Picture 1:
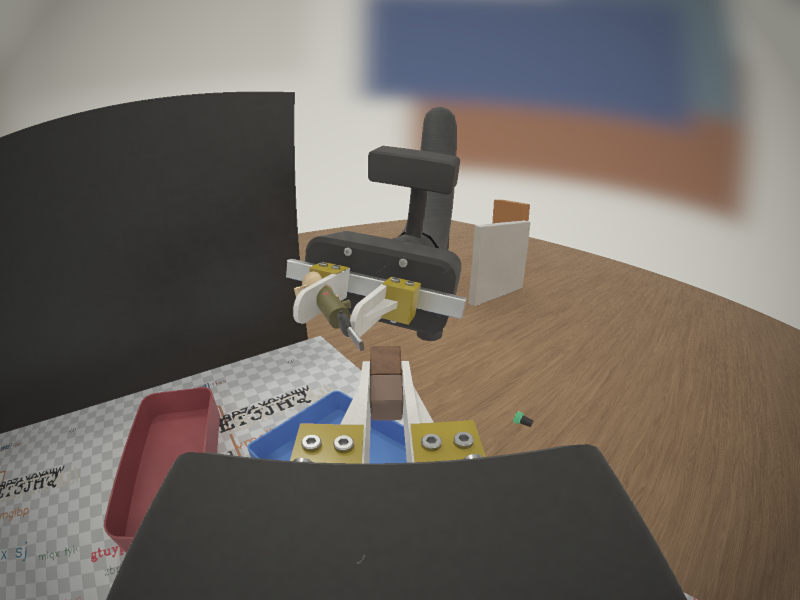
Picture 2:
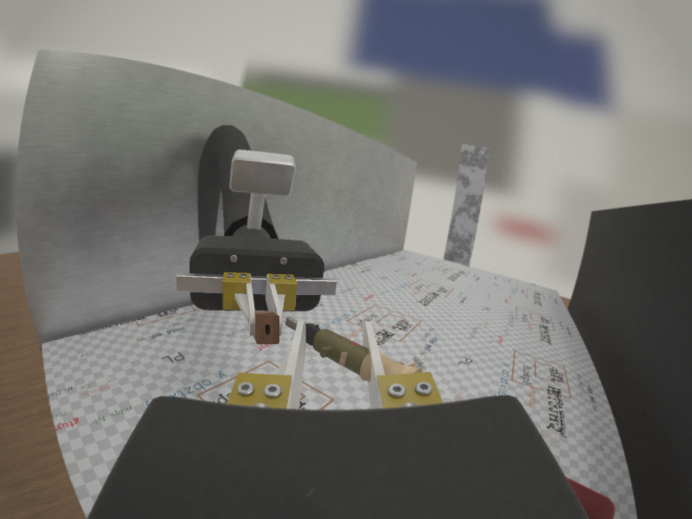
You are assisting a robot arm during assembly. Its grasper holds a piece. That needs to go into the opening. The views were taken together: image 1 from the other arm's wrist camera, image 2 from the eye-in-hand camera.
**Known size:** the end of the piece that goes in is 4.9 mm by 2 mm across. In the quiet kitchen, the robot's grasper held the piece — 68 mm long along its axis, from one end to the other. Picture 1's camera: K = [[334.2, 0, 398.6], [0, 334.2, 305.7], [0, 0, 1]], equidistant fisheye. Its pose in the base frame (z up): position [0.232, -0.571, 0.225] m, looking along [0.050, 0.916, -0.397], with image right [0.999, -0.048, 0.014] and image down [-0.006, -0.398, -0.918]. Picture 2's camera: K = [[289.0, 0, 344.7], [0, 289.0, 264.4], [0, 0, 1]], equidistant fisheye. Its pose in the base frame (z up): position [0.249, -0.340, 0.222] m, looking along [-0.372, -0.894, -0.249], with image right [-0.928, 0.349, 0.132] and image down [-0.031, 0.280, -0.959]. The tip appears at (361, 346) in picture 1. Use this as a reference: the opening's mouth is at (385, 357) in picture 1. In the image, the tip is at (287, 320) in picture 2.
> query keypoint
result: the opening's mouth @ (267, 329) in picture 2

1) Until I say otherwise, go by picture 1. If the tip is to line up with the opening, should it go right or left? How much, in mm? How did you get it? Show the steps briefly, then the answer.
Tip at (361, 346), opening at (385, 357)
Gap along the axis ≈ 2.1 mm
Pushed straight in, it lands at (361, 350)
Its miss has a component of 24.3 px left
Scale that way ≈ 2.62 px/mm
Offset = 24.3 / 2.62 = 9.3 mm
Answer: right, 9.3 mm
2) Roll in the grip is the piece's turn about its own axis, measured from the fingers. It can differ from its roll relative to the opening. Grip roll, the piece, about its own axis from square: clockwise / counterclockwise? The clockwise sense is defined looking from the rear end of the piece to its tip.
clockwise
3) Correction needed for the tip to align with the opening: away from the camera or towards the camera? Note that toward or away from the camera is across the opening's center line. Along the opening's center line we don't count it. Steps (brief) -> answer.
Tip at (361, 346), opening at (385, 357)
Gap along the axis ≈ 2.1 mm
Pushed straight in, it lands at (361, 350)
Its miss has a component of 6.6 px towards the camera
Scale that way ≈ 1.62 px/mm
Offset = 6.6 / 1.62 = 4.1 mm
Answer: away
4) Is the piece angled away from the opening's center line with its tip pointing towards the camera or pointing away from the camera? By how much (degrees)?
towards, 17°
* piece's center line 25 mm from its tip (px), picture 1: (339, 317)
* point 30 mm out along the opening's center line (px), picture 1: (384, 304)
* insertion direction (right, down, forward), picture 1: [0.04, 0.69, -0.72]
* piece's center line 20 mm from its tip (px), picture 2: (315, 336)
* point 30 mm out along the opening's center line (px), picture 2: (277, 341)
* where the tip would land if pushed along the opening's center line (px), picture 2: (286, 320)
